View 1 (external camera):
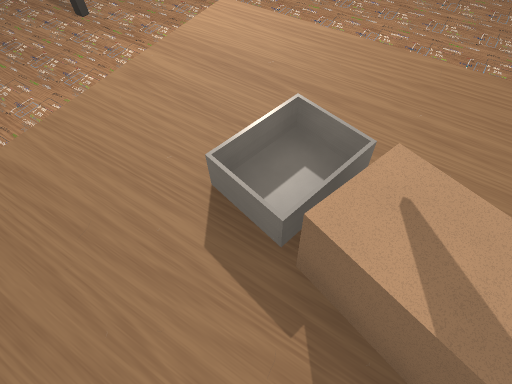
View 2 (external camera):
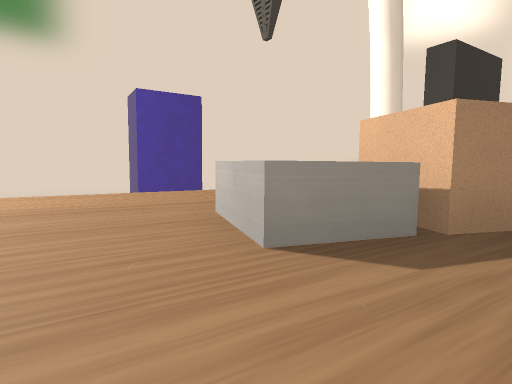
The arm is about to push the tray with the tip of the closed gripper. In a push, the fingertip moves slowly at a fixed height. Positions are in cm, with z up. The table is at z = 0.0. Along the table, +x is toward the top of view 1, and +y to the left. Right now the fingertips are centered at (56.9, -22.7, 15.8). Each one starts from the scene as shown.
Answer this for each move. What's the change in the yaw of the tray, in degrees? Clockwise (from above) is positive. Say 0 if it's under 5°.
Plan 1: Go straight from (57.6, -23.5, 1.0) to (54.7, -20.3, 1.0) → 0
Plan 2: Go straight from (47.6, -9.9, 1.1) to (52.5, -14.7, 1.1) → 18
